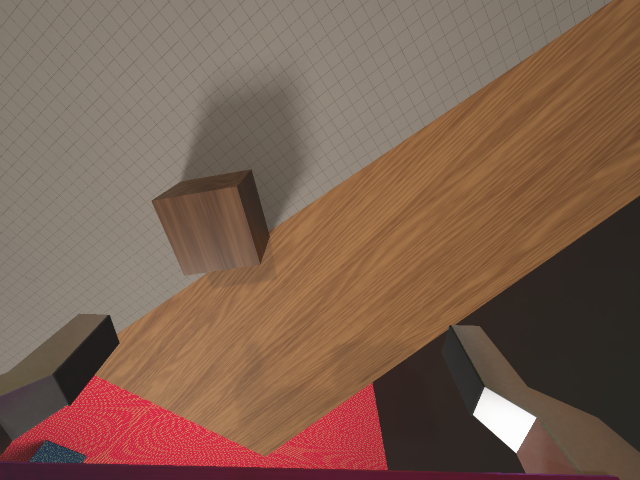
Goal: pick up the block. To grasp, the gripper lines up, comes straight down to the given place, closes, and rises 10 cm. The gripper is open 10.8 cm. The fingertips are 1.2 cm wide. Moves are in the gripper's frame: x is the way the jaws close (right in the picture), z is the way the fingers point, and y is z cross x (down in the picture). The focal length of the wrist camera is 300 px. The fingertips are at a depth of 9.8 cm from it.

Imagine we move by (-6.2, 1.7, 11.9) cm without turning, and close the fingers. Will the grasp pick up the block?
Yes

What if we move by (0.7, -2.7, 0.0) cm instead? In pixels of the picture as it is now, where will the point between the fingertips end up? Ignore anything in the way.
(303, 263)

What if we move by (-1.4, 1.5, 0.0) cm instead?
(242, 364)
